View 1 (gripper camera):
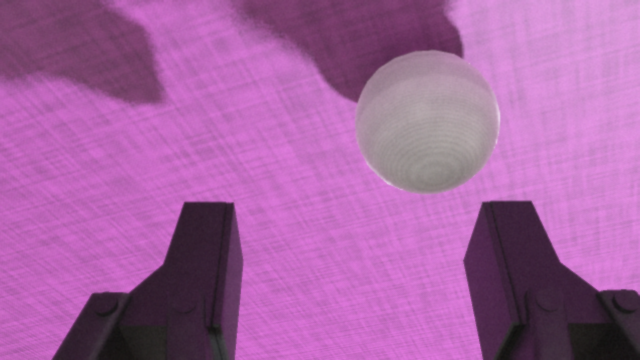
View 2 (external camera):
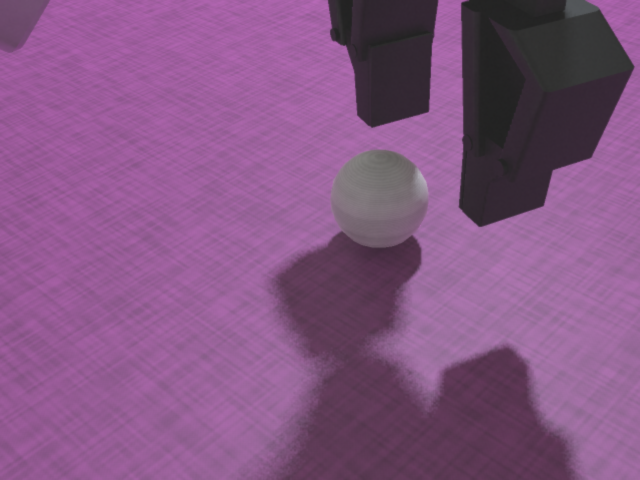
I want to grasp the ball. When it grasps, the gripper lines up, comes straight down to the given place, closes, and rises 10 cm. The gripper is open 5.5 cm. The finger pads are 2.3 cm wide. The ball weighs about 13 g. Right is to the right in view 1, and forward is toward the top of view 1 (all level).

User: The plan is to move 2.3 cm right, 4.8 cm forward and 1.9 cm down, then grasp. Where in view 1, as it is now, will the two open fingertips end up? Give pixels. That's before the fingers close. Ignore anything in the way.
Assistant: [336, 9] and [614, 9]

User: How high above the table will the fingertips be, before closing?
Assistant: 2.1 cm

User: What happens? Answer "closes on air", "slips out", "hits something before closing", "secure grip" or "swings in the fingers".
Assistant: closes on air

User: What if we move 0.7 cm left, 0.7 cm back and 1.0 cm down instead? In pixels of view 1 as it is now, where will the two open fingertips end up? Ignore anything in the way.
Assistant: [215, 215] and [430, 214]

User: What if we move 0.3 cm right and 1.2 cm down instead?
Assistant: [255, 194] and [475, 193]

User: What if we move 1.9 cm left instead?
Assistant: [157, 233] and [390, 232]

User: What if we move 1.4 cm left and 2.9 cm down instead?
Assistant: [196, 145] and [401, 145]

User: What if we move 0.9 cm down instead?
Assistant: [242, 202] and [465, 201]
